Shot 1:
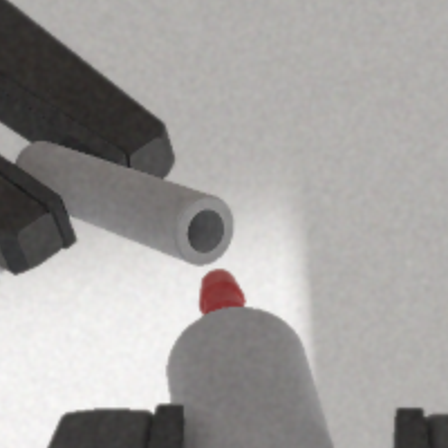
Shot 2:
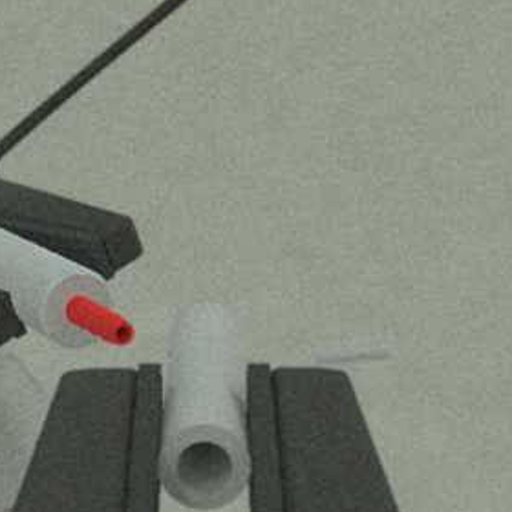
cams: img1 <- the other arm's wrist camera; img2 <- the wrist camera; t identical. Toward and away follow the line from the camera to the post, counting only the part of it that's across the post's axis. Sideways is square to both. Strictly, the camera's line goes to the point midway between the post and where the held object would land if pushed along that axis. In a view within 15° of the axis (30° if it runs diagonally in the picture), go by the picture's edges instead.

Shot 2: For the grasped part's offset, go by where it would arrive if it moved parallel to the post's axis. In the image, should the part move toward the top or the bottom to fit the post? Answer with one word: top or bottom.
bottom

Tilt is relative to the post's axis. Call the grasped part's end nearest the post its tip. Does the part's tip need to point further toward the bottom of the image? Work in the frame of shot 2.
Yes

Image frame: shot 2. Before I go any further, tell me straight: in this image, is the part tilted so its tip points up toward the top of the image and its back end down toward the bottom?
Yes

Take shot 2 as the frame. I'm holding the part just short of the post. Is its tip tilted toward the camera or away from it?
Away from the camera.

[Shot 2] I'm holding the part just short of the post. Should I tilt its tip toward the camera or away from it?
Toward the camera.

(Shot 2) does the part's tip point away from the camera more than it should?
yes

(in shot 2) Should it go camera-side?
No.
